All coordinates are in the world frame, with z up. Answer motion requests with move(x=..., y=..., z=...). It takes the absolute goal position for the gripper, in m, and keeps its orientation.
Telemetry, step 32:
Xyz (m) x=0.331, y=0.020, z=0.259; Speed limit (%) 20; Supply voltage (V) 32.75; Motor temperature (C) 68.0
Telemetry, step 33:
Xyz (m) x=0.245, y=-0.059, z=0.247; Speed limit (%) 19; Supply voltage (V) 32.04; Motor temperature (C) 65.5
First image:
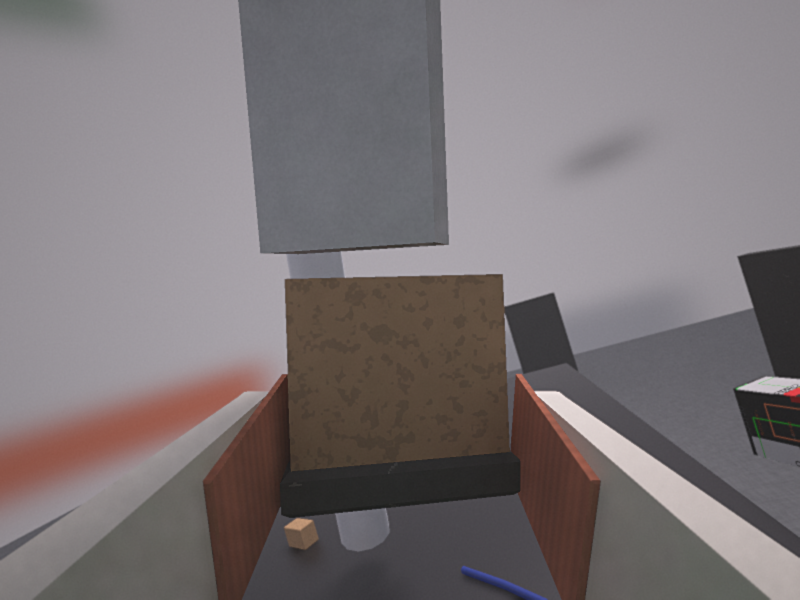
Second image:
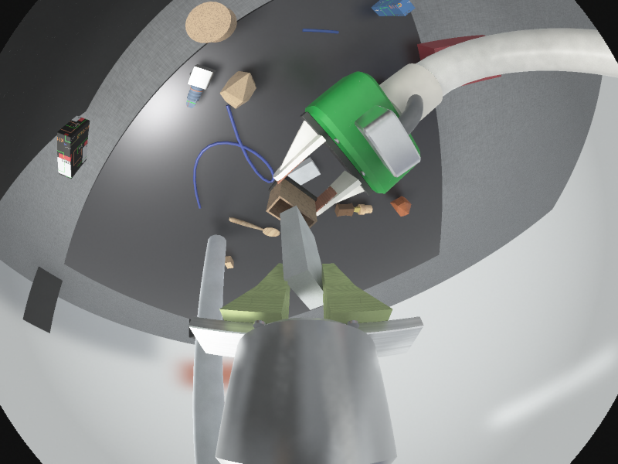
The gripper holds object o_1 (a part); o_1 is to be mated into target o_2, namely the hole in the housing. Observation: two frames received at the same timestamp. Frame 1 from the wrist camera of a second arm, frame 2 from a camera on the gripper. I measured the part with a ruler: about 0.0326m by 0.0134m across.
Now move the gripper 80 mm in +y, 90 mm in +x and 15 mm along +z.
move(x=0.335, y=0.021, z=0.262)
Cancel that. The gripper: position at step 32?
x=0.331, y=0.020, z=0.259
